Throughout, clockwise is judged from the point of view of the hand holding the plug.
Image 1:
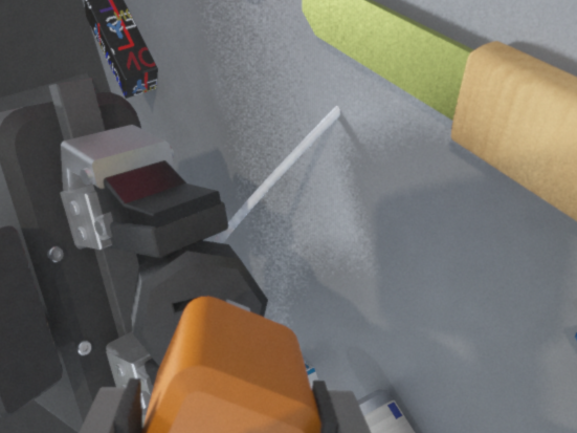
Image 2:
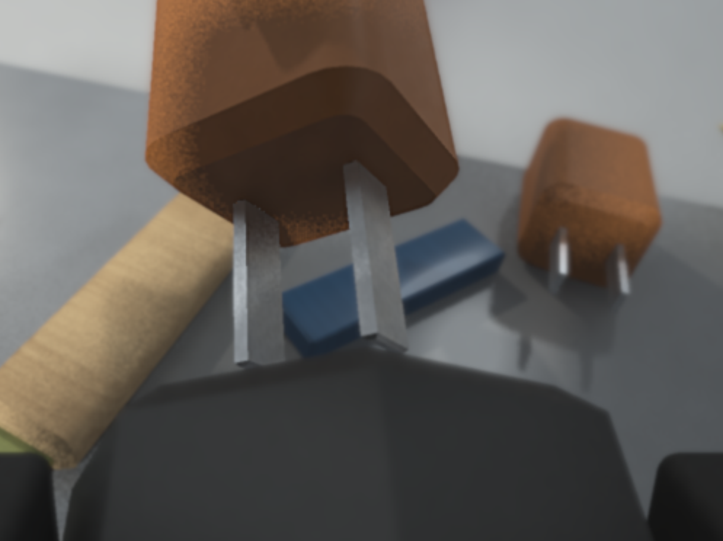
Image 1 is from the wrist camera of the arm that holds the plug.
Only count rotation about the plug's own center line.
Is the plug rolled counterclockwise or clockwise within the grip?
clockwise
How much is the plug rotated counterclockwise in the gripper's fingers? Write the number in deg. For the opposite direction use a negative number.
-22
